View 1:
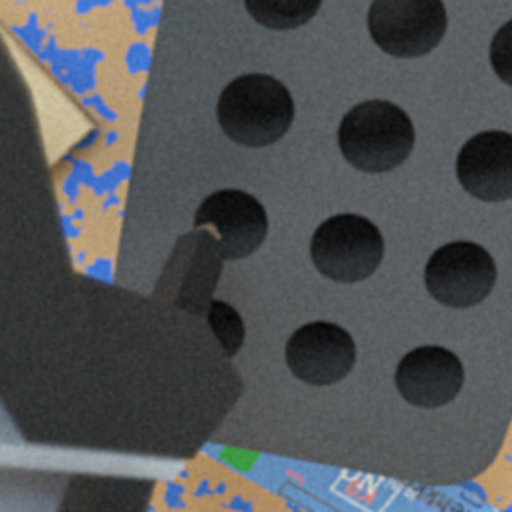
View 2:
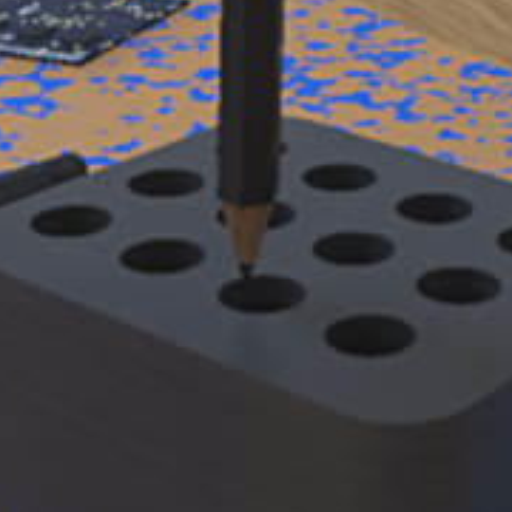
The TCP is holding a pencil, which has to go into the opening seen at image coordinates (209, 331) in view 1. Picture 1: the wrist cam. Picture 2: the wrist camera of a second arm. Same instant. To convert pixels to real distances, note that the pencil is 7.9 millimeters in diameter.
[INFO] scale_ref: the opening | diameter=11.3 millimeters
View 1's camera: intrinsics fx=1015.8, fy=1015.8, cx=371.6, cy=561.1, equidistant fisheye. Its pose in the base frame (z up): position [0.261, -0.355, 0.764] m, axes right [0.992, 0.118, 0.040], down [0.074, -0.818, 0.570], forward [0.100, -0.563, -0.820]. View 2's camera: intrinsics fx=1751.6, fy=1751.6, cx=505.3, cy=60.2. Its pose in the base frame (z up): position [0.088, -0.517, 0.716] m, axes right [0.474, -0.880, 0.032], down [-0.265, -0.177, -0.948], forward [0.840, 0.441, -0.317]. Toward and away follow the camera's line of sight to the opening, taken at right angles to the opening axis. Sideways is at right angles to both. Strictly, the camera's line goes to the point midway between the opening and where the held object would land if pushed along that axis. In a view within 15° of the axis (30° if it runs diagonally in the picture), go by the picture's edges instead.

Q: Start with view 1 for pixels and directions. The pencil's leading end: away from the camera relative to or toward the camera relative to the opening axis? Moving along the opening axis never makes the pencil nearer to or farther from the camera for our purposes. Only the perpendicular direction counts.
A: toward
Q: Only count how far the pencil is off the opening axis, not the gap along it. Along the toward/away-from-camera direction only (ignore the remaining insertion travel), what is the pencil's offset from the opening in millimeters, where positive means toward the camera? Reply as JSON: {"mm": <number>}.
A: {"mm": 17.5}
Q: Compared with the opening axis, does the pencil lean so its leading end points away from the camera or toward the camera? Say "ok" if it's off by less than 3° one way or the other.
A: toward
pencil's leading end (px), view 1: (211, 225)
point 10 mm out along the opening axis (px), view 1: (202, 356)
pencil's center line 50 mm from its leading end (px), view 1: (149, 385)
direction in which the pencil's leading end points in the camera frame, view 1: [-0.01, -0.62, 0.79]
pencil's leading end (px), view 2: (246, 280)
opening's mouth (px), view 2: (370, 335)
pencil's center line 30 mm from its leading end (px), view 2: (251, 57)
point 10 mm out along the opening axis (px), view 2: (371, 260)
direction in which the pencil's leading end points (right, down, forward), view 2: [-0.08, 0.93, 0.36]
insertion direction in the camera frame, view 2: [-0.03, 0.95, 0.32]
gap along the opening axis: 2.8 mm
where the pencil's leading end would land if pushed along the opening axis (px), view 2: (246, 300)
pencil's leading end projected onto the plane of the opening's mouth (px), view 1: (213, 220)
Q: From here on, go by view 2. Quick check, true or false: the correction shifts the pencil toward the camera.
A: True
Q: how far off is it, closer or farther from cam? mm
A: farther, 10.0 mm
